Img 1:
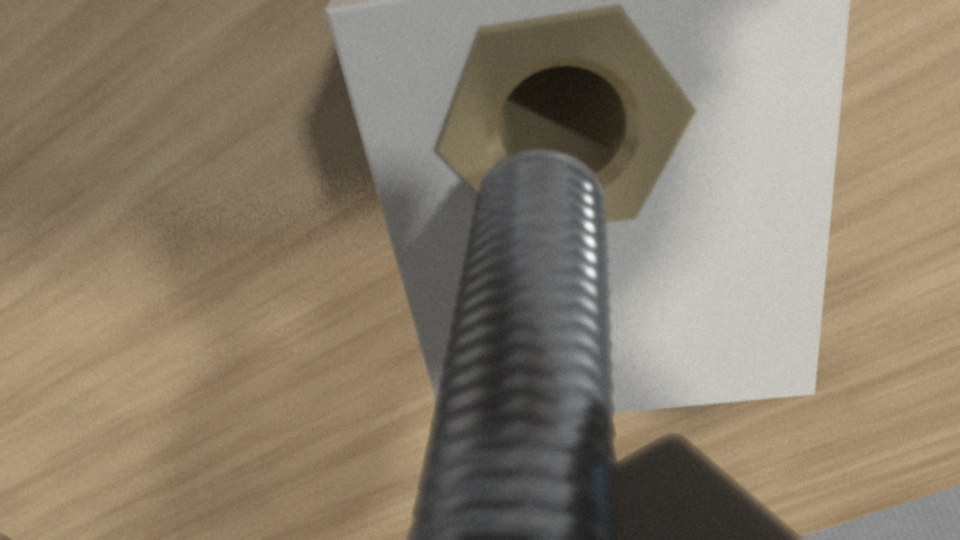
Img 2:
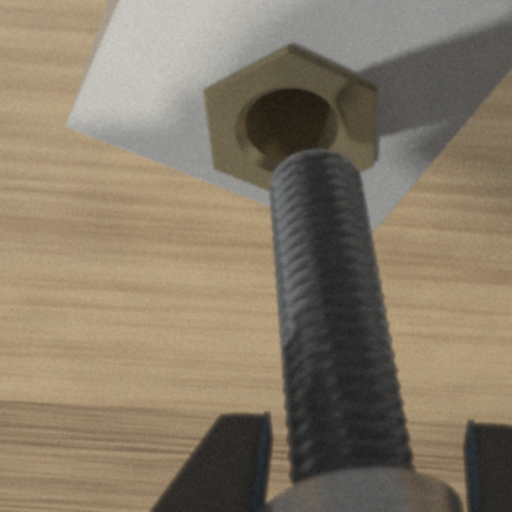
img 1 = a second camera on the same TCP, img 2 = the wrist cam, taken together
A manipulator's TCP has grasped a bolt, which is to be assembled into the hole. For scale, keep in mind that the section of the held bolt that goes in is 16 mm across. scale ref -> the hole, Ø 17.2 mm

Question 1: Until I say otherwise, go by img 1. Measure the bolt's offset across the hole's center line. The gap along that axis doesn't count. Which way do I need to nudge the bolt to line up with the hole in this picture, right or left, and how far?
Right, 3 mm
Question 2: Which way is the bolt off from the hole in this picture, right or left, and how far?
Left, 3 mm
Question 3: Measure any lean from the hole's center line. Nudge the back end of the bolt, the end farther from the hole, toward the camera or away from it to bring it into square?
Toward the camera
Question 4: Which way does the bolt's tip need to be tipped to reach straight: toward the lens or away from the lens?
Away from the lens, by 3°.
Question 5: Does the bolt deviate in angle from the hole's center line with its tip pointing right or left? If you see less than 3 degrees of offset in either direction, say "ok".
right
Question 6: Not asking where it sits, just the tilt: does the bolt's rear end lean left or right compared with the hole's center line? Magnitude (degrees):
4 degrees left
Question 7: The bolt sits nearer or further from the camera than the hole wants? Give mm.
Further, 2 mm.
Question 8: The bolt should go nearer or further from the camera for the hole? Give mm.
Nearer, 2 mm.
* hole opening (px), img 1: (563, 132)
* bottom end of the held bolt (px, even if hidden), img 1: (541, 203)
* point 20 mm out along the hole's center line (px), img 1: (570, 208)
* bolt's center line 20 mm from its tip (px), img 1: (531, 311)
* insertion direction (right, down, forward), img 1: [0.04, -0.57, 0.82]
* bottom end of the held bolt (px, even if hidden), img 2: (315, 183)
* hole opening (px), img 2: (291, 132)
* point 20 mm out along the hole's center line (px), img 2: (289, 208)
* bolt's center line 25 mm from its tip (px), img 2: (329, 295)
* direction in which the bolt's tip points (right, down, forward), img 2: [-0.08, -0.70, 0.71]
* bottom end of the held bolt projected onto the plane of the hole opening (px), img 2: (315, 131)
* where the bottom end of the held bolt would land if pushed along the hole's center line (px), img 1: (538, 151)
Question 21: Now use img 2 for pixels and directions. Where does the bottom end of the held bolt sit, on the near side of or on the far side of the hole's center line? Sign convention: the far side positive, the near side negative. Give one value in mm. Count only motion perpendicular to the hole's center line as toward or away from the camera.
0
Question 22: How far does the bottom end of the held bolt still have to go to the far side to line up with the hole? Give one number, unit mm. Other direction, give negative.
0
